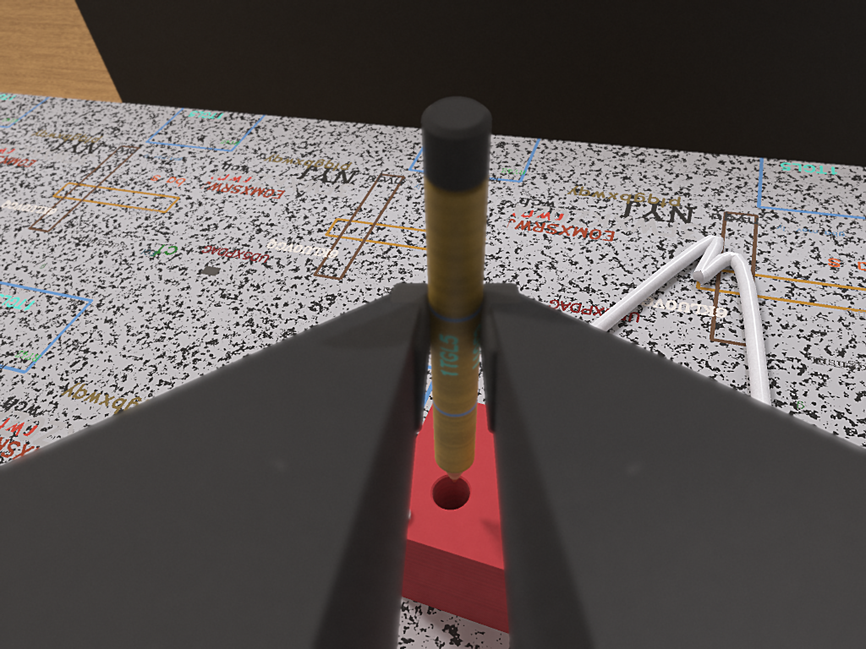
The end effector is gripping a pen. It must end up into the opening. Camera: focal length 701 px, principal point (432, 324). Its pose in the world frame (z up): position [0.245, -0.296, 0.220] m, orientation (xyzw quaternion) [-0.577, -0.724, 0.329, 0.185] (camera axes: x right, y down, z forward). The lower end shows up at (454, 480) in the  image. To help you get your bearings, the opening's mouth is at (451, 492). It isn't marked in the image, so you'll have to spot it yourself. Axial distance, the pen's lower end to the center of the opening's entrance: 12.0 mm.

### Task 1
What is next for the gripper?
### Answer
Tilt the pen's top 5 degrees left and 5 degrees farther from the camera, pivoting on its lower end. Shift the pen 1.5 mm left and 3.9 mm farther from the camera. Then push it straight in.
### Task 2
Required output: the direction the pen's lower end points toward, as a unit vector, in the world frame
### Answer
[-0.05, -0.11, -0.99]
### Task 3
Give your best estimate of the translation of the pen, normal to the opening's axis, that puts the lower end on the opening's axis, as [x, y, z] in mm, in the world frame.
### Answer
[-3.0, -2.9, 0.0]
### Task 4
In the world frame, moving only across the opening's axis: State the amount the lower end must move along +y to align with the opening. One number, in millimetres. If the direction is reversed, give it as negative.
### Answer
-2.9
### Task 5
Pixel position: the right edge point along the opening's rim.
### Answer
(469, 488)
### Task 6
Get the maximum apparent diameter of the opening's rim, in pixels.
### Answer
38
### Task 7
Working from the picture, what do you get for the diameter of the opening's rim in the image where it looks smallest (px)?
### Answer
33
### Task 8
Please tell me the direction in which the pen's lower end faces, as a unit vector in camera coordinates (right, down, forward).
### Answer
[0.02, 0.64, 0.77]
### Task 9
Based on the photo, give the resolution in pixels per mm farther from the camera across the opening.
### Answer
3.1
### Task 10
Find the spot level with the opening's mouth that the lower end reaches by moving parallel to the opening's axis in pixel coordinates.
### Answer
(458, 503)
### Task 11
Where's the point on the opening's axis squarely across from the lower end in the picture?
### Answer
(446, 468)
